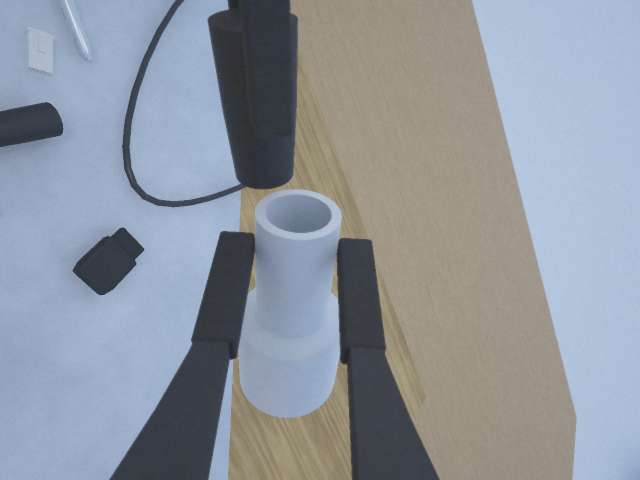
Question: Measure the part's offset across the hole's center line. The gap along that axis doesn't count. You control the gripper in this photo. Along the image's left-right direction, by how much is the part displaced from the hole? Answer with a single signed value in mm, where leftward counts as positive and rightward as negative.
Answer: +10 mm

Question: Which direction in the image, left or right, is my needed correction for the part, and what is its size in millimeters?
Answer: Right, 10 mm

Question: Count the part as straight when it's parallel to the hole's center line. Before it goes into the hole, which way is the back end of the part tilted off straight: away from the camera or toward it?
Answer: The back end is tilted 3° toward the camera.

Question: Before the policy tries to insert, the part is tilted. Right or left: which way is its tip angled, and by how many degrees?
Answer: Right, 4 degrees

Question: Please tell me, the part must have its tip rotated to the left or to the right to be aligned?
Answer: To the left.

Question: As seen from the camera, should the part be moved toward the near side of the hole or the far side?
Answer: near
